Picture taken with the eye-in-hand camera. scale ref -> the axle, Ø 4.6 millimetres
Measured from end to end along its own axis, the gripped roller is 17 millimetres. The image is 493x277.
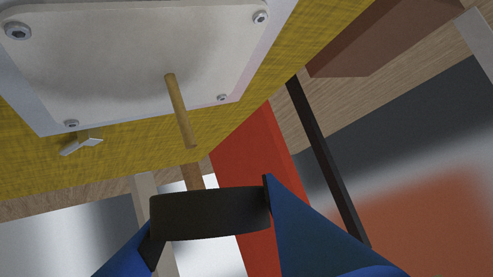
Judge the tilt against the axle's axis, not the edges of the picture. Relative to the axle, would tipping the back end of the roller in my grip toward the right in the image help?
Yes

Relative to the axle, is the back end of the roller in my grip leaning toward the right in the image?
No

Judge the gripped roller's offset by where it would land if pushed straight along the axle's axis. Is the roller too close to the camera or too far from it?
Too far

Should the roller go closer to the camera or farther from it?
Closer

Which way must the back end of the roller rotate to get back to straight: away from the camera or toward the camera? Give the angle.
Toward the camera, 4.6°

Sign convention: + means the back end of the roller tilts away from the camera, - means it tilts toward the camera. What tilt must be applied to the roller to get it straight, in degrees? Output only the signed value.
-4.6
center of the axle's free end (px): (191, 146)
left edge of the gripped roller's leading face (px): (150, 196)
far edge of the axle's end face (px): (191, 148)
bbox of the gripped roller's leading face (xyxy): [149, 185, 266, 197]
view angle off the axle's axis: 73.5°
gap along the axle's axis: 0.0165 m
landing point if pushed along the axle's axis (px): (198, 156)
